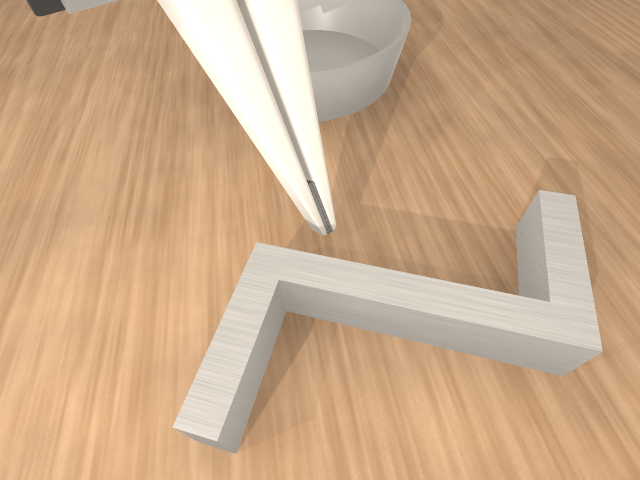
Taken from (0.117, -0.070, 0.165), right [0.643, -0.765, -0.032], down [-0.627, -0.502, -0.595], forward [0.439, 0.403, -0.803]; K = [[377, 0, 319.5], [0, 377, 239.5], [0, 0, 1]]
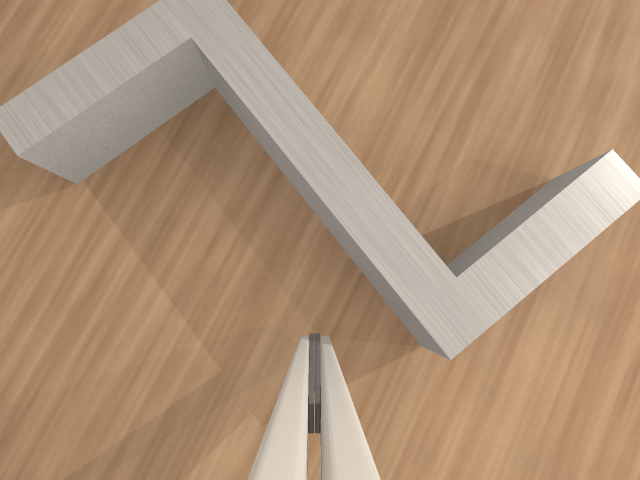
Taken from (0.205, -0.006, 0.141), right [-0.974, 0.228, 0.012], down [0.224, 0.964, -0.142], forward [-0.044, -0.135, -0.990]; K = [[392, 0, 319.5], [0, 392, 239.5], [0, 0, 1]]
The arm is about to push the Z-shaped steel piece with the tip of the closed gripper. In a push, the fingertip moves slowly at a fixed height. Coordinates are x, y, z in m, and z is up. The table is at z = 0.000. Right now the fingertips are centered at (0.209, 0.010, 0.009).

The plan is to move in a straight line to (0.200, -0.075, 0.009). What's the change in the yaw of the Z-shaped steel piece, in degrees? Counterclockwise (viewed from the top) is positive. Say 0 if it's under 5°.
-9

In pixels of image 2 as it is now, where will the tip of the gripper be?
(284, 102)

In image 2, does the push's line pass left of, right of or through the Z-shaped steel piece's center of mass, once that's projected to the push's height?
Left of it

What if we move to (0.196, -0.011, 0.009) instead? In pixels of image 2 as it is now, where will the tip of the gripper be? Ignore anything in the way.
(337, 274)

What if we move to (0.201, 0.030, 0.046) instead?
(366, 449)

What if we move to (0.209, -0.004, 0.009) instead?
(304, 302)
